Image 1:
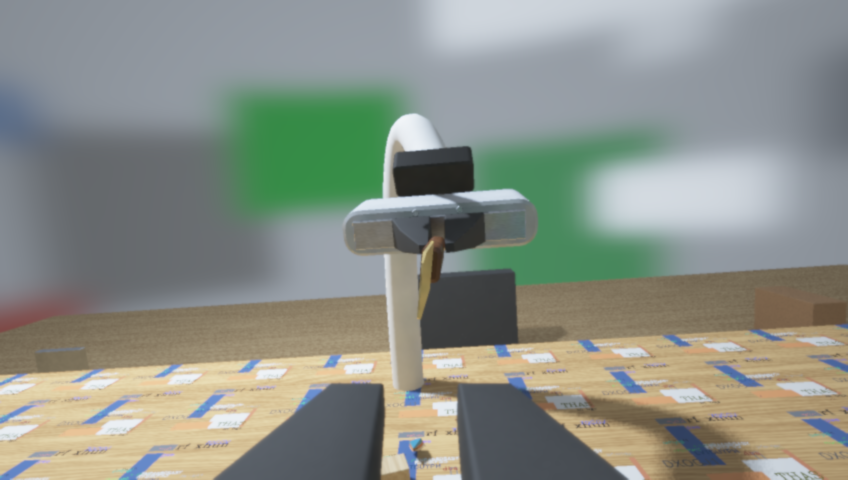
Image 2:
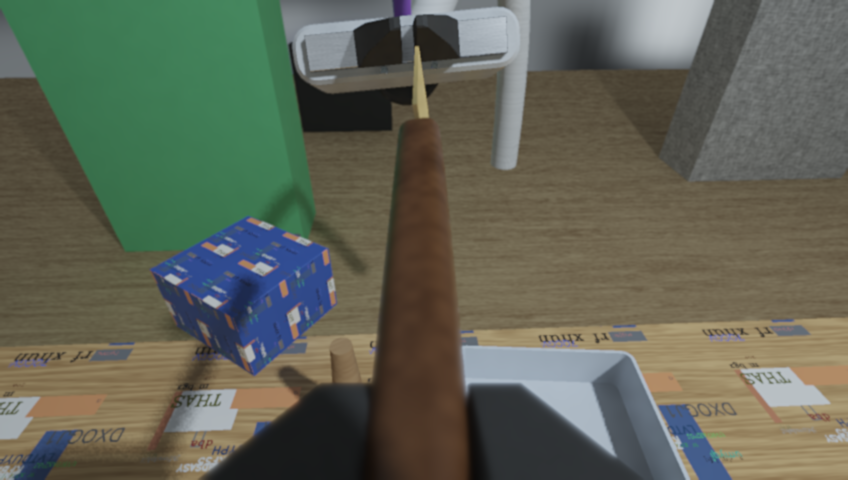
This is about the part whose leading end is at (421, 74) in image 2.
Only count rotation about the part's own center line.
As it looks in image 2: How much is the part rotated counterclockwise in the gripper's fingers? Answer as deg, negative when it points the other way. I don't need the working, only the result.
9
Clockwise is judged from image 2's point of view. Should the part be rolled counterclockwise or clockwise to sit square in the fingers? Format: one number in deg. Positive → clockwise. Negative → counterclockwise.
9
